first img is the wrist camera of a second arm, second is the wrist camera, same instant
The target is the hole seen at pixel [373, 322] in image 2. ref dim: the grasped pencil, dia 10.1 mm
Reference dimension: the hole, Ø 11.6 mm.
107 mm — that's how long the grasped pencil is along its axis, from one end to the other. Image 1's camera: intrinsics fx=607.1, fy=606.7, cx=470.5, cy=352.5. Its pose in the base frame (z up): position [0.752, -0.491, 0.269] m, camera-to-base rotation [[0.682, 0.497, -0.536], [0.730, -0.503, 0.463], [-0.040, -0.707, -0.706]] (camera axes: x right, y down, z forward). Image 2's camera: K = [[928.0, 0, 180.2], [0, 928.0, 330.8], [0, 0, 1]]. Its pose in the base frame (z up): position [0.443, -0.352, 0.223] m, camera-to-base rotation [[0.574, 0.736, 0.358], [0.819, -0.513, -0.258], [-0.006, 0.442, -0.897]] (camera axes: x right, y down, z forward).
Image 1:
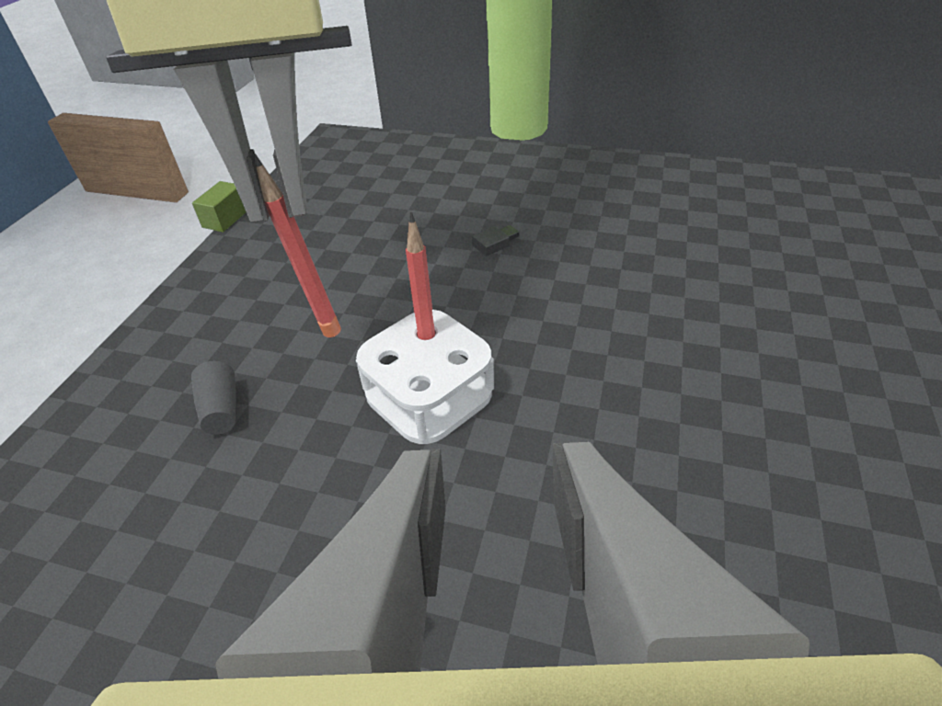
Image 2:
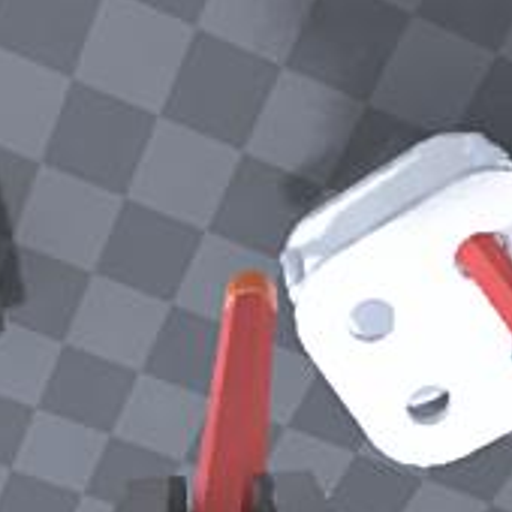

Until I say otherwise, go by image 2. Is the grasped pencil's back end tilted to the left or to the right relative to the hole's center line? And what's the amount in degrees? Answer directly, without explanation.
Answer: Left, 6°
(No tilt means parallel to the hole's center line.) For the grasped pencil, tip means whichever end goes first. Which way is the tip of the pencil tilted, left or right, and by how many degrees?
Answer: Right, 6 degrees
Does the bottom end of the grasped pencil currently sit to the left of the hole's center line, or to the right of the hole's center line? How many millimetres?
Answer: Left, 23.2 mm
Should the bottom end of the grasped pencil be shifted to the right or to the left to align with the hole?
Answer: Right
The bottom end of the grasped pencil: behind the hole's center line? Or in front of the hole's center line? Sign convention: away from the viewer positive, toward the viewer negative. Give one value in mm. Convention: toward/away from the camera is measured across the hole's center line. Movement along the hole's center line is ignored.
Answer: -21.2
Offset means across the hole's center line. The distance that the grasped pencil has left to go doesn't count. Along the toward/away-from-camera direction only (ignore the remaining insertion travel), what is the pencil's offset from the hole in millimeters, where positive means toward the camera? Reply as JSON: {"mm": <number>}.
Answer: {"mm": 21.2}
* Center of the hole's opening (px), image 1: (388, 356)
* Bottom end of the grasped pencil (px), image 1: (332, 332)
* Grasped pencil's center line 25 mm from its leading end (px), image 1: (317, 298)
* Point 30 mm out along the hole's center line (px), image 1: (380, 315)
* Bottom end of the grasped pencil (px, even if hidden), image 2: (252, 290)
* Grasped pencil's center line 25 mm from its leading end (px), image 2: (245, 345)
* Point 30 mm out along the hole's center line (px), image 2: (401, 388)
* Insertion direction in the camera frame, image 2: [0.01, -0.44, 0.90]
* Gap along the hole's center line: 11.5 mm
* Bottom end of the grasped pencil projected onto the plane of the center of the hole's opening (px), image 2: (248, 269)
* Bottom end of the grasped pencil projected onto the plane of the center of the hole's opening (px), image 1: (336, 346)
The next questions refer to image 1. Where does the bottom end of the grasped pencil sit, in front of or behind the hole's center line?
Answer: Behind
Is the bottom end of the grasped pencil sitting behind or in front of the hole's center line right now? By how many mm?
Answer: Behind, 16.7 mm
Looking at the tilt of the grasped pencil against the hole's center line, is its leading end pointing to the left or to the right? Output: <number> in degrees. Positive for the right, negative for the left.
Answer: 6
